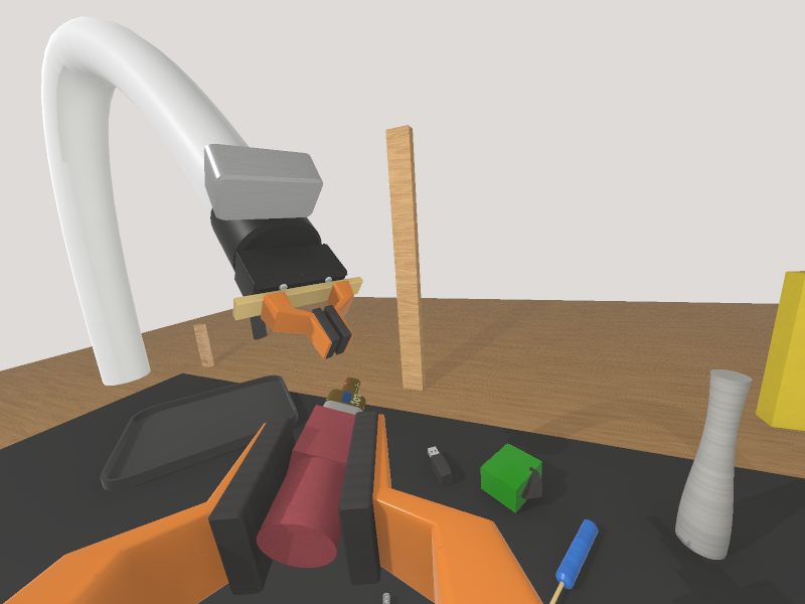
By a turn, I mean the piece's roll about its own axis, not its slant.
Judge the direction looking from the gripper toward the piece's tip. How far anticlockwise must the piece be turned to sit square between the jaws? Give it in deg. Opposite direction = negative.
20
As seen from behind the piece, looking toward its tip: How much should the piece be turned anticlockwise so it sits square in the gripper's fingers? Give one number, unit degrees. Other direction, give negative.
20
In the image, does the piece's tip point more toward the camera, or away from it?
away
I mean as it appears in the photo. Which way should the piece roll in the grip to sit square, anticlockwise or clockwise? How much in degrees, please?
20° anticlockwise
